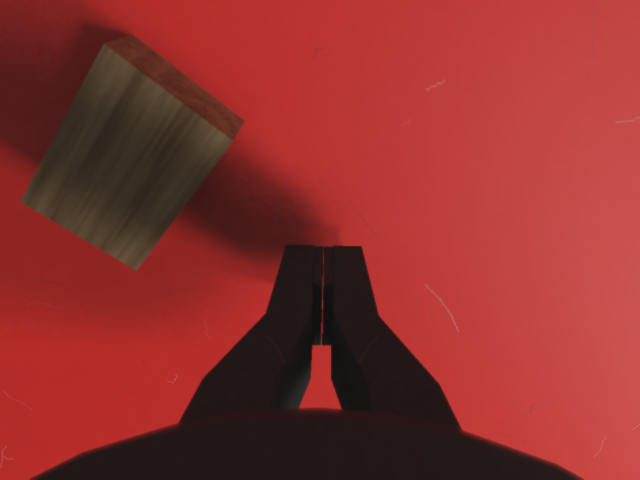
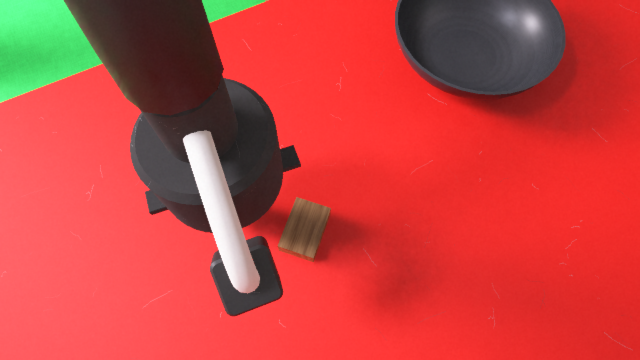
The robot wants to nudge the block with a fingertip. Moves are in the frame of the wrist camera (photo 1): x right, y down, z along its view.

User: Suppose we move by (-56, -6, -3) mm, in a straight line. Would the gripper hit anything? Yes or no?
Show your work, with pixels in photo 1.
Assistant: Path of the gripper's tip: (323, 276) to (119, 254)
Height above the table: 8 mm to 8 mm
After 33 mm, a finger hits the block at (153, 246).
Answer: Yes

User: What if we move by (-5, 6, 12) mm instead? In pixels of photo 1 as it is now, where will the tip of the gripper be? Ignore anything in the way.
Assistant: (305, 292)
